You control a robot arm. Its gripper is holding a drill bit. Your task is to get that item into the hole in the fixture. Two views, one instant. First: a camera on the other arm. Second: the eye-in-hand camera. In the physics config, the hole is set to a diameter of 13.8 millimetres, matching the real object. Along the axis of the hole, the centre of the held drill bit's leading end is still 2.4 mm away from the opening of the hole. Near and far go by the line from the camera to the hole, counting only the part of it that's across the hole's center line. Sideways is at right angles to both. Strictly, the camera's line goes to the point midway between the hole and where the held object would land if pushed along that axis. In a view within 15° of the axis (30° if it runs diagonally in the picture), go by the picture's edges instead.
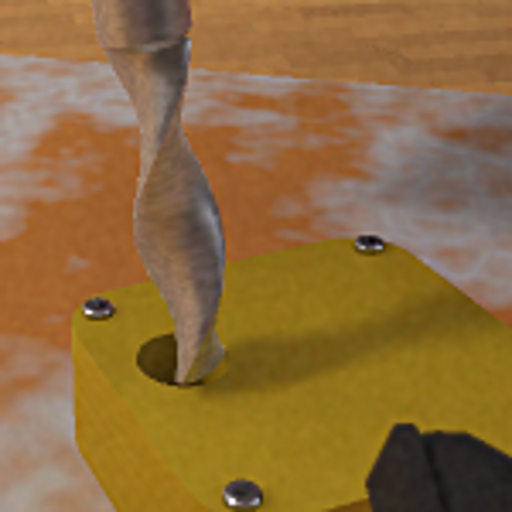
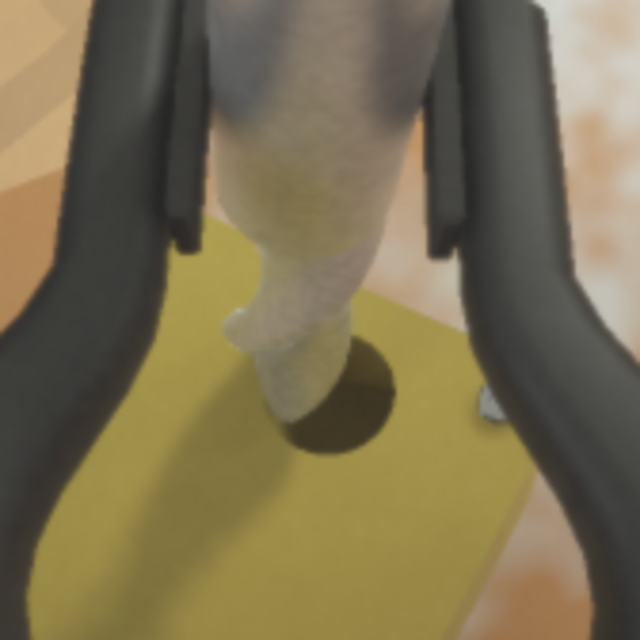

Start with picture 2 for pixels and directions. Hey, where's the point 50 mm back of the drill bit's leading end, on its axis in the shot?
[307, 157]
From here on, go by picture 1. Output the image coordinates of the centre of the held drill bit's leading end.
[200, 363]
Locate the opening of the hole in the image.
[183, 358]
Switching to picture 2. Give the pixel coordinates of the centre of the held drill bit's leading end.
[282, 367]
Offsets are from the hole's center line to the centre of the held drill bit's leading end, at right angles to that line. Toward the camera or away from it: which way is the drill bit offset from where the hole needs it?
Away
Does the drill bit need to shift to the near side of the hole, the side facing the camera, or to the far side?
near
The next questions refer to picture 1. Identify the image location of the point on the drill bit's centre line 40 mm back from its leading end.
[154, 92]
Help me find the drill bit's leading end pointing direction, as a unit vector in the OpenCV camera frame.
[0.21, 0.90, 0.39]
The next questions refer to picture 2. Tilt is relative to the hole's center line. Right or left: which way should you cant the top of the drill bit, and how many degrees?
Left, 10 degrees
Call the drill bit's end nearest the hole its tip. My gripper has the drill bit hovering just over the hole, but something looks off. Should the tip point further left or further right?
Further right.
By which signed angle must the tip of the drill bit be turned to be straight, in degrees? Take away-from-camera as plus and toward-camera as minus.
-7°
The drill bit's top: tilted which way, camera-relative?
Toward the camera.
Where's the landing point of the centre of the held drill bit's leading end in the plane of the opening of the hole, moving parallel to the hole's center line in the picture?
[287, 374]
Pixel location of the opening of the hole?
[329, 392]
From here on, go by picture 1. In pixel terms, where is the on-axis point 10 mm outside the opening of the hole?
[184, 301]
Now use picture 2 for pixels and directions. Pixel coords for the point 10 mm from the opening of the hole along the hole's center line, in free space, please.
[313, 366]
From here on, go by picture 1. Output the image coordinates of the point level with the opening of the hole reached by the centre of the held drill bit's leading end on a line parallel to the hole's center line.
[199, 377]
